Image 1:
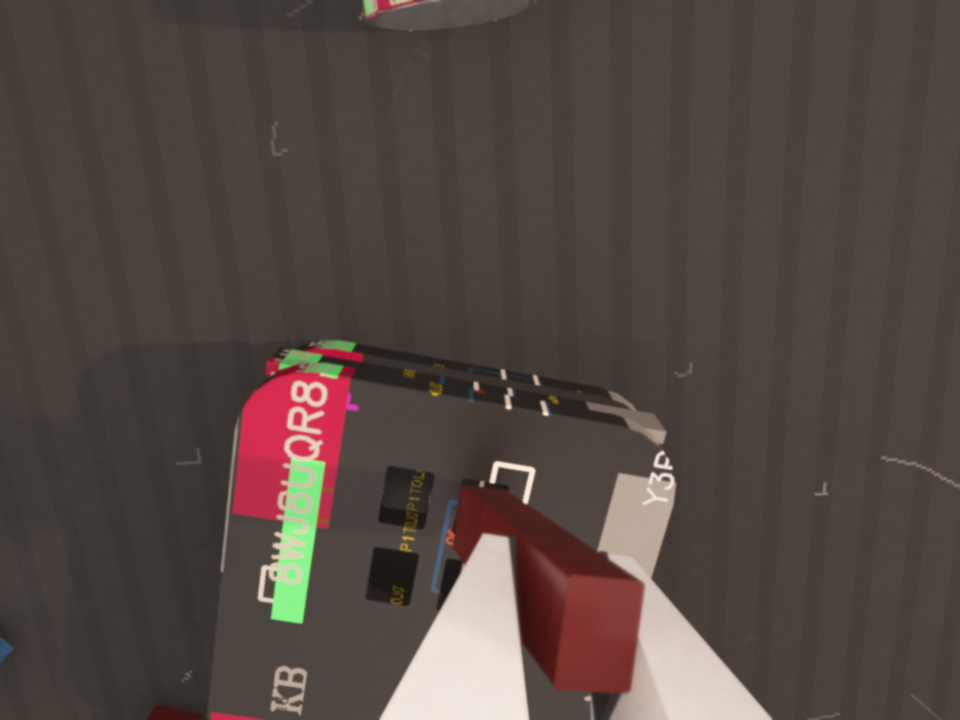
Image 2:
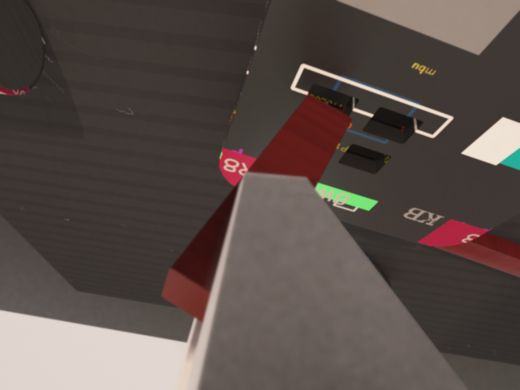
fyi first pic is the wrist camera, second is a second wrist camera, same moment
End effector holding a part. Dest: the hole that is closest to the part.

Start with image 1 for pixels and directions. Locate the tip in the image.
[480, 519]
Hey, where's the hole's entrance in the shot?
[480, 510]
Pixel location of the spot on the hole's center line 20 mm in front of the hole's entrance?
[482, 561]
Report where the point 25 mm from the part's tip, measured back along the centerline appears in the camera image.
[511, 549]
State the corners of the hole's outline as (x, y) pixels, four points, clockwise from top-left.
[462, 477], [509, 485], [497, 541], [451, 534]
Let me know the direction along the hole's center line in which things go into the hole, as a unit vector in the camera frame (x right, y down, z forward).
[-0.02, -0.29, 0.96]
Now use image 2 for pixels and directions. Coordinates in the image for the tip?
[322, 120]
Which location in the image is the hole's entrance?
[328, 104]
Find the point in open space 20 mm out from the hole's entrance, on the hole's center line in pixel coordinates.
[324, 157]
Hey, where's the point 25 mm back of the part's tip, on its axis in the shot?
[290, 168]
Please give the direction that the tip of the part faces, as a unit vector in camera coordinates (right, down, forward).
[0.41, -0.59, 0.70]
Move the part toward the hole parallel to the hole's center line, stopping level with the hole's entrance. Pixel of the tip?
[323, 104]
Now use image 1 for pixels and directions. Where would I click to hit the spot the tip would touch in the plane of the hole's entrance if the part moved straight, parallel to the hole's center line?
[479, 504]
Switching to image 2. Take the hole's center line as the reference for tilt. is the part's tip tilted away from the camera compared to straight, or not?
yes
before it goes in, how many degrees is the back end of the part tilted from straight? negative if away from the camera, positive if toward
+15°
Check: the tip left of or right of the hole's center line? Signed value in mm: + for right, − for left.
-1.5
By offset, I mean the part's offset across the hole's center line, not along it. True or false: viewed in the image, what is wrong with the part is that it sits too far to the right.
False
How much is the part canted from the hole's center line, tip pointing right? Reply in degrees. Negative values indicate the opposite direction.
14
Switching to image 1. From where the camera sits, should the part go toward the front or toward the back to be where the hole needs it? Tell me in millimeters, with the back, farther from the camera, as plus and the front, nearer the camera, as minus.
+1.5 mm
